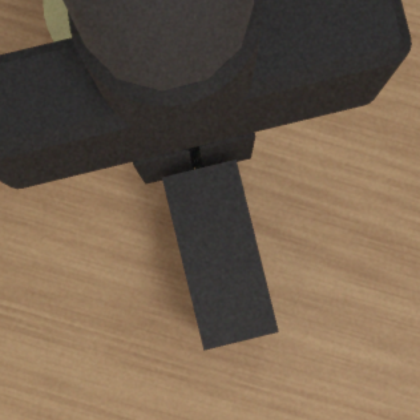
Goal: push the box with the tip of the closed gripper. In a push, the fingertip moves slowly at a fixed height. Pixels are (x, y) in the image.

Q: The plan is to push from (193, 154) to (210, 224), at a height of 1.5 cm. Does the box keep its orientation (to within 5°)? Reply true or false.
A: true
